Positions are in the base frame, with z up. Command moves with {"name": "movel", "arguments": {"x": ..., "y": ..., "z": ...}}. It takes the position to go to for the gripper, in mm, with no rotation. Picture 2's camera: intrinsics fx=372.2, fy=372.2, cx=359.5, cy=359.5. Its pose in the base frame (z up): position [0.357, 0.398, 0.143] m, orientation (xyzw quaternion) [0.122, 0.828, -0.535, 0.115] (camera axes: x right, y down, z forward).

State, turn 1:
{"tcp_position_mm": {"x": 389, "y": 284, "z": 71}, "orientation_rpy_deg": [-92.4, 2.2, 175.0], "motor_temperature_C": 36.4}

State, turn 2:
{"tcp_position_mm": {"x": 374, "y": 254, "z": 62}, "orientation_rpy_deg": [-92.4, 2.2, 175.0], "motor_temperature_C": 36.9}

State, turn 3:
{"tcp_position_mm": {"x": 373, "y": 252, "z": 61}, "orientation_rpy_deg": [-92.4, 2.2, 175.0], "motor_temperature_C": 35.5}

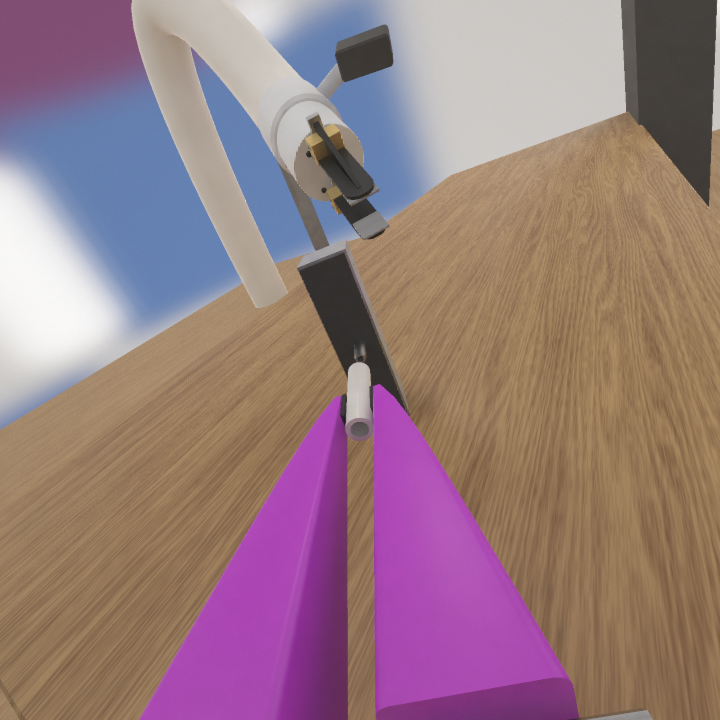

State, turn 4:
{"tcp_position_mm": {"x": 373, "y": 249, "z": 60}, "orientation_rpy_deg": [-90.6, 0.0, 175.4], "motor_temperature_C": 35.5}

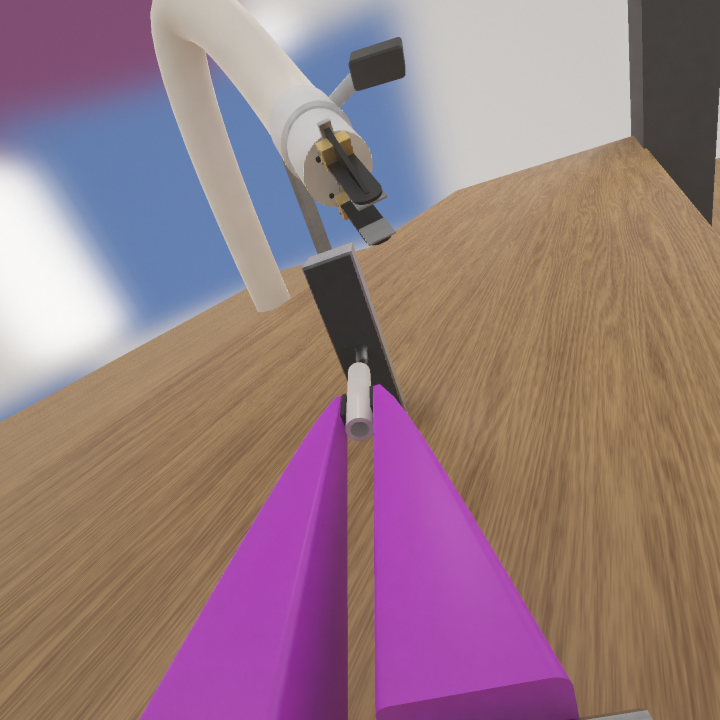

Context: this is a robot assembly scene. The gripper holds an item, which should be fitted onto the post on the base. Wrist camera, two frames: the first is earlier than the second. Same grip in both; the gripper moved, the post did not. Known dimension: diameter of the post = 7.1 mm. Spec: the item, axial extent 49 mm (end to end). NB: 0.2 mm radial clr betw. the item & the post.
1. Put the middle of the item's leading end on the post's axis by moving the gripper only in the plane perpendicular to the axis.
{"name": "movel", "arguments": {"x": 372, "y": 249, "z": 60}}
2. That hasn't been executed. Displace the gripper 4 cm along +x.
{"name": "movel", "arguments": {"x": 413, "y": 249, "z": 60}}
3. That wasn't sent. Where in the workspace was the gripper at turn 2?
{"x": 374, "y": 254, "z": 62}
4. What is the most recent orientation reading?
[-90.6, 0.0, 175.4]
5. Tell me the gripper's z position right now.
60
